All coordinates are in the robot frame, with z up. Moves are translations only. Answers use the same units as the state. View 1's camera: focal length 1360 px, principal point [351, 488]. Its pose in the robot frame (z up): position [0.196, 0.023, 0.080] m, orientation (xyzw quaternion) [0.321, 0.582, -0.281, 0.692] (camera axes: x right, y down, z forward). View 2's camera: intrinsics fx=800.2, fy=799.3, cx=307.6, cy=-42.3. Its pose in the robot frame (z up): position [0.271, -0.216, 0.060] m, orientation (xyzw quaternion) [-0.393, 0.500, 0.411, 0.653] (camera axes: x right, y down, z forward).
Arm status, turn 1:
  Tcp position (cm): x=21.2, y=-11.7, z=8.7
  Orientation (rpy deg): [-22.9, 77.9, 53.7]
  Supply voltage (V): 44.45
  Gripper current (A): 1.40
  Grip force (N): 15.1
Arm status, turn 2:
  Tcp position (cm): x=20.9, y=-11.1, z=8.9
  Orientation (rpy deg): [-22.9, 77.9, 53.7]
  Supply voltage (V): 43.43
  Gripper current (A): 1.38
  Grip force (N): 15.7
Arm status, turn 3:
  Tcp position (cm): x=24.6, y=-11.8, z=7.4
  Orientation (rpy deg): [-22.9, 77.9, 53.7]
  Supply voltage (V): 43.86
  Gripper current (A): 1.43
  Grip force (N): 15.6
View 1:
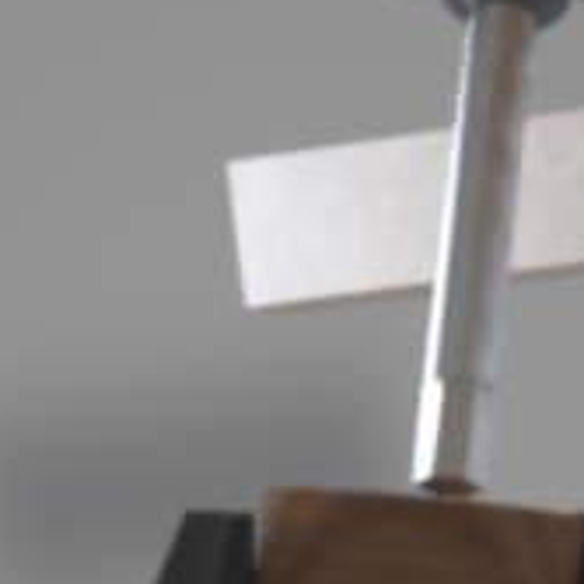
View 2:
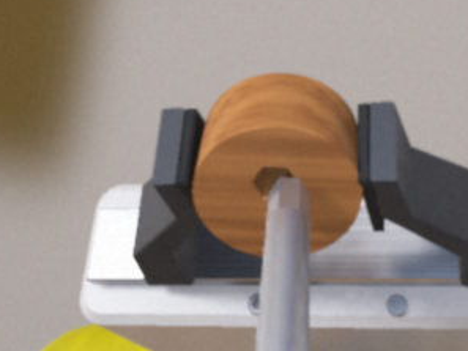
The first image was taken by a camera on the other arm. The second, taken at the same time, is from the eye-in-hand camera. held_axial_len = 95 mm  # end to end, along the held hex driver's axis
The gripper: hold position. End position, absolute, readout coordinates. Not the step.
x=24.6, y=-11.8, z=7.4
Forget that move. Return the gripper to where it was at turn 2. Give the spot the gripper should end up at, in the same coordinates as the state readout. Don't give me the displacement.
x=20.9, y=-11.1, z=8.9
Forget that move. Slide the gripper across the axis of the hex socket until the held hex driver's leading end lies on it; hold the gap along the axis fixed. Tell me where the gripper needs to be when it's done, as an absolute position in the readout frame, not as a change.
x=24.6, y=-11.8, z=7.7
